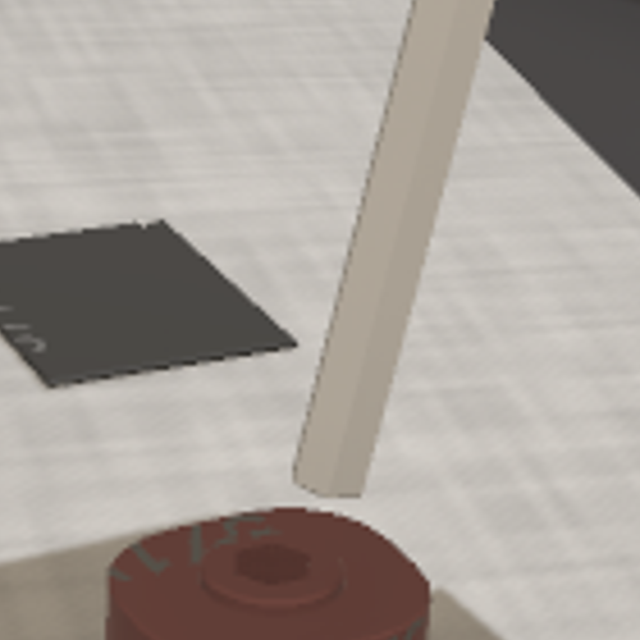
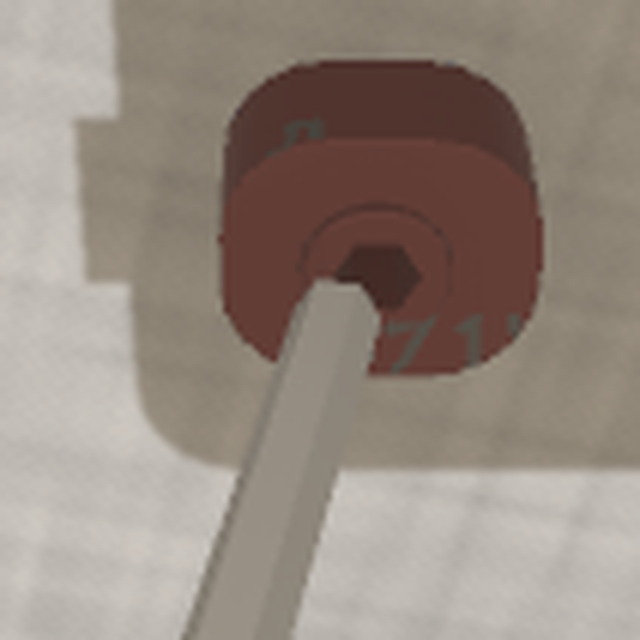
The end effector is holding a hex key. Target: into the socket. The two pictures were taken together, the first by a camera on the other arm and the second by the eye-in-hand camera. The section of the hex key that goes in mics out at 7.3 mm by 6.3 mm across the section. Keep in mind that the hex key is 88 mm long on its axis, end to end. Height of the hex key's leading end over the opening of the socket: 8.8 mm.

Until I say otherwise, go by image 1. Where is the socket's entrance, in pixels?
(272, 563)
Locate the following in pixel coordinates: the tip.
(326, 485)
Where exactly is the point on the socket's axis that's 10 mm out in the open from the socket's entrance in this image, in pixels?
(277, 468)
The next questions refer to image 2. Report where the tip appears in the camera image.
(339, 311)
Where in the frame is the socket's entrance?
(377, 277)
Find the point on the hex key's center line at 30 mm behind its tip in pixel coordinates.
(264, 550)
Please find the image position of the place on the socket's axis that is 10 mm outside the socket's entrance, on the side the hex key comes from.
(381, 346)
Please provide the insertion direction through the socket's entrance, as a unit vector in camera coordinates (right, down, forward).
[0.00, -0.48, 0.87]
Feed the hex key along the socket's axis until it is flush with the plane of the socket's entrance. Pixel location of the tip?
(337, 251)
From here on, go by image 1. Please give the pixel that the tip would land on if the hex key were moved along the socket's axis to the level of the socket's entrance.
(320, 569)
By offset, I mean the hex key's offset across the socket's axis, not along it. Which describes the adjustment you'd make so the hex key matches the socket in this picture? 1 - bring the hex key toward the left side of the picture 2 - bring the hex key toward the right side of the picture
1
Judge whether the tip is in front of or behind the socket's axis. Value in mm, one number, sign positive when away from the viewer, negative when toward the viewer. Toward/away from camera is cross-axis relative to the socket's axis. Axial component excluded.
-0.6
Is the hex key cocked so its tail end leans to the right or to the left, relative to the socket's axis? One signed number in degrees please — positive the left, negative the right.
-10
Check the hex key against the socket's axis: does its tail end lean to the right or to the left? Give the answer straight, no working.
right
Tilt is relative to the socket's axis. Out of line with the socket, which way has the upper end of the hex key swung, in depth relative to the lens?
Away from the lens
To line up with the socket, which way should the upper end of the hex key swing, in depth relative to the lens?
Toward the lens
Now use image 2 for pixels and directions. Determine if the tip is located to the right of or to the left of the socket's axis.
left
